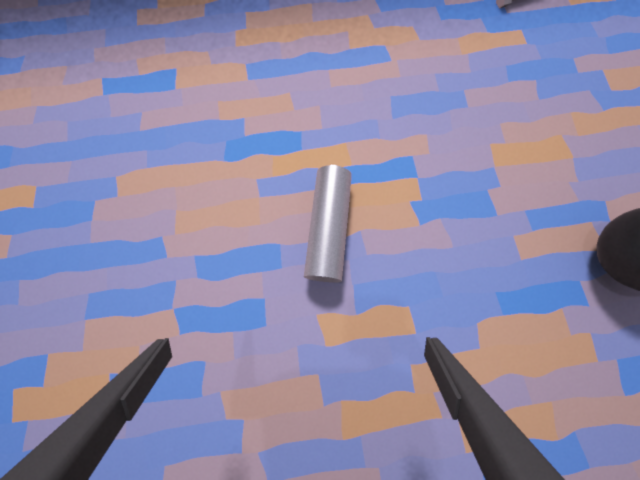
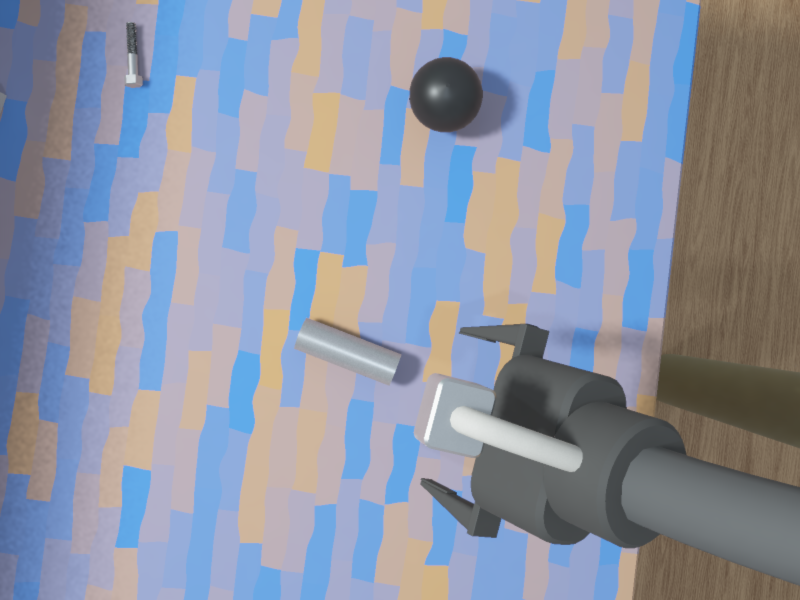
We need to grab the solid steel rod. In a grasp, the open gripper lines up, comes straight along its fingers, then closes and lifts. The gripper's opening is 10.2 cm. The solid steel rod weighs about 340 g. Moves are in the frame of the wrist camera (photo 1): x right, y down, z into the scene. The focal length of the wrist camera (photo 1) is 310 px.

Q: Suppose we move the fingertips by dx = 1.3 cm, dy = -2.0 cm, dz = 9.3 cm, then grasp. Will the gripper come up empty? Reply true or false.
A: false

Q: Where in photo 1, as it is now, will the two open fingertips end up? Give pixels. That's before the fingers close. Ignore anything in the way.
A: [252, 273] and [398, 272]

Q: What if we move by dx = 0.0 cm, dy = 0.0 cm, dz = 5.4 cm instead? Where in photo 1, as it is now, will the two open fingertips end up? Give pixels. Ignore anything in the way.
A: [215, 314] and [393, 313]

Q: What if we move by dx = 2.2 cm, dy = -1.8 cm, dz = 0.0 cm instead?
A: [224, 301] and [478, 299]

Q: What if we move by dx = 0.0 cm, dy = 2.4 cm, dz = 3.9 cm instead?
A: [206, 366] and [399, 365]

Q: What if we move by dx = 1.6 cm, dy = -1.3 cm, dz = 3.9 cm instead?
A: [237, 296] and [431, 295]

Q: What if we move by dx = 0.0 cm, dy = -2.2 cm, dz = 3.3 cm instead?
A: [201, 281] and [403, 280]

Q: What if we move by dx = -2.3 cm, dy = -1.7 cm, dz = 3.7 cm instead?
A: [161, 289] and [357, 288]

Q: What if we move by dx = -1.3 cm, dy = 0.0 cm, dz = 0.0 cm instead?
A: [137, 347] and [391, 346]
